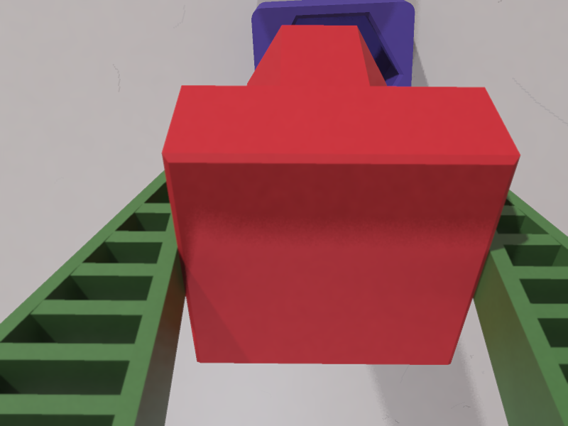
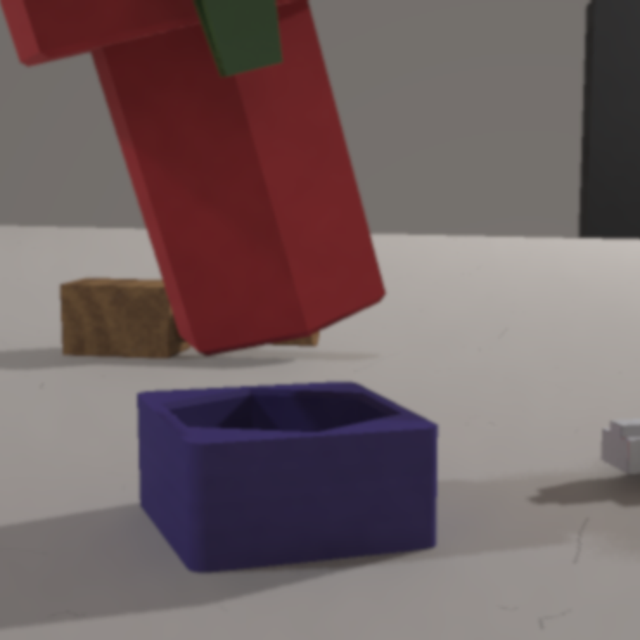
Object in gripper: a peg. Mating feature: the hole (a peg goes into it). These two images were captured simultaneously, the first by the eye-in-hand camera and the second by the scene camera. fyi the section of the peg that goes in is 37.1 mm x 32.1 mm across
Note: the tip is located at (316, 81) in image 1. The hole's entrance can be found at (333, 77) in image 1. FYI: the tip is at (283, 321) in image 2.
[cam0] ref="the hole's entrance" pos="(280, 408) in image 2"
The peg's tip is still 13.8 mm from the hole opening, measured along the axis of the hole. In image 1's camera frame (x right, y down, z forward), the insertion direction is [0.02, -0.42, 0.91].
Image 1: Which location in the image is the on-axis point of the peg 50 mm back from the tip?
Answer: (325, 201)
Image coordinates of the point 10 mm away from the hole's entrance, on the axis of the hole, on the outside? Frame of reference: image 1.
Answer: (335, 85)
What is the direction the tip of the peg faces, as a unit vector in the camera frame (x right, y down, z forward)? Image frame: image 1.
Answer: [0.01, -0.66, 0.75]
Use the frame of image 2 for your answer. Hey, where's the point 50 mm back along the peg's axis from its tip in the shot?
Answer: (195, 19)
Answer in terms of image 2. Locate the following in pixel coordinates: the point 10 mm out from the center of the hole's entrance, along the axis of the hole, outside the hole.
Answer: (280, 348)
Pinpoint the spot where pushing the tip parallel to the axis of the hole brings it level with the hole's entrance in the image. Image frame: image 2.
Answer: (284, 402)
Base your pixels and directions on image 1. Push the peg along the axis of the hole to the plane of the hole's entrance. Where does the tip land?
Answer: (315, 71)
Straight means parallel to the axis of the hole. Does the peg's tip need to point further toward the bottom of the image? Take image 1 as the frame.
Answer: Yes
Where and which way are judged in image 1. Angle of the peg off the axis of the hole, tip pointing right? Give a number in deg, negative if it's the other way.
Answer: -1
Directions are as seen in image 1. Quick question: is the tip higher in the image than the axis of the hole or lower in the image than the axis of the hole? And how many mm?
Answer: higher, 1.8 mm
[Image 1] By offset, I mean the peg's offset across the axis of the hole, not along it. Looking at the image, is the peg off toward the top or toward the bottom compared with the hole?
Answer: It's off toward the top of the image.
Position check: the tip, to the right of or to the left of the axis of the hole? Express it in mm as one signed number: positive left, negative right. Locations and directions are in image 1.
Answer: 5.3
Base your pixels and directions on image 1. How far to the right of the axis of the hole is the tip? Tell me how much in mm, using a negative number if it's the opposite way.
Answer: -5.3
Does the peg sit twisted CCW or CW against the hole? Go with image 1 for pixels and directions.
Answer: It sits twisted 3° CW.
